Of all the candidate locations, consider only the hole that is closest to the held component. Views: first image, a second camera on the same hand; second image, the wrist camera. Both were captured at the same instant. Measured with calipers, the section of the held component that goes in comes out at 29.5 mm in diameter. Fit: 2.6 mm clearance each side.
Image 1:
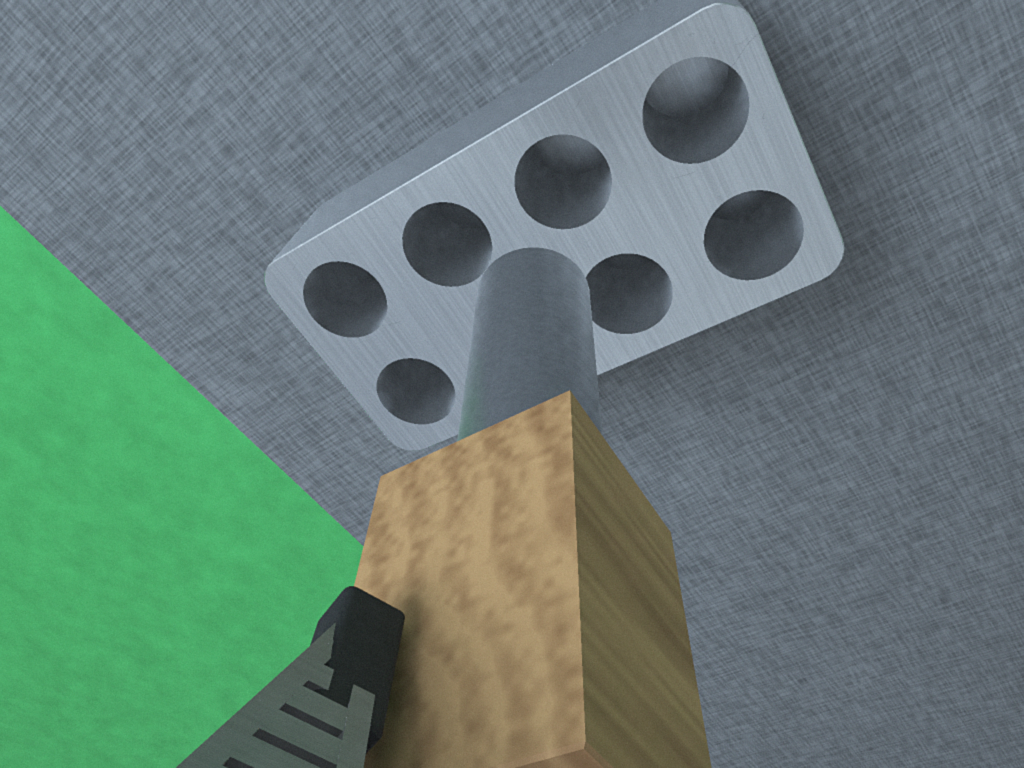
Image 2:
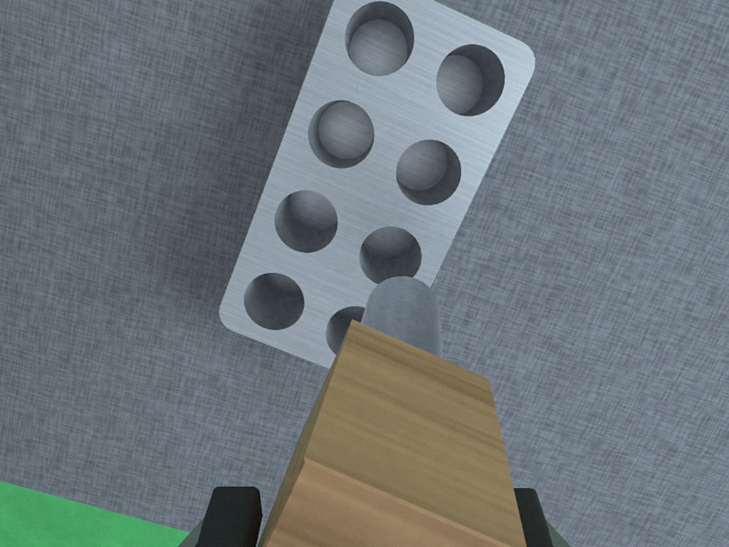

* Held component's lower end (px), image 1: [533, 298]
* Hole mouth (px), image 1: [562, 183]
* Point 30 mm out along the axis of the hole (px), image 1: [557, 215]
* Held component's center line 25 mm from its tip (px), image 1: [532, 352]
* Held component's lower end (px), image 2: [402, 311]
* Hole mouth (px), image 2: [390, 257]
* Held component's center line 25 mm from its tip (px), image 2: [399, 336]
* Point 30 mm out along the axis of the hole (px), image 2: [392, 272]
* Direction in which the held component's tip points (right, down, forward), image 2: [0.11, -0.29, 0.95]
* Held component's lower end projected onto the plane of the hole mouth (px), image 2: [394, 255]
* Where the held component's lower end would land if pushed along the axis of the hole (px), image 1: [555, 182]
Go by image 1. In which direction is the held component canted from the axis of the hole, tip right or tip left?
Left
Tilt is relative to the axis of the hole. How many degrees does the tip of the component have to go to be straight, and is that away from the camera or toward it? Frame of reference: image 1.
2°, away from the camera
